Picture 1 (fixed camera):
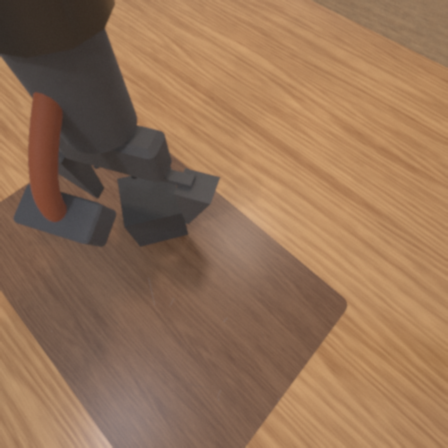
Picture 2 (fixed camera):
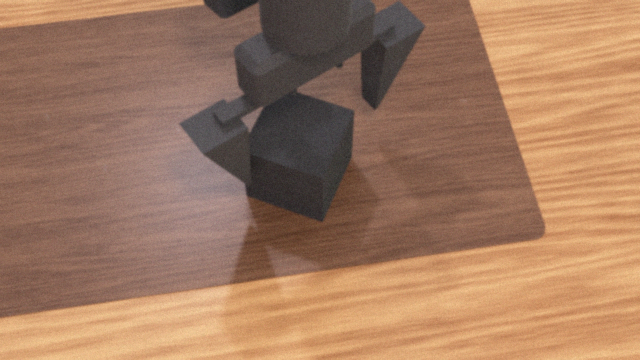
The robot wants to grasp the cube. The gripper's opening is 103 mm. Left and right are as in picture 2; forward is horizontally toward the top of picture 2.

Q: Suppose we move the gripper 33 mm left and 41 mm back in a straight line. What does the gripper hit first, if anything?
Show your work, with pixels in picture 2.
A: Path of the gripper's tip: (308, 139) to (257, 191)
Height above the table: 35 mm to 35 mm
After 23 mm, a finger hits the cube at (353, 113).
Answer: The cube
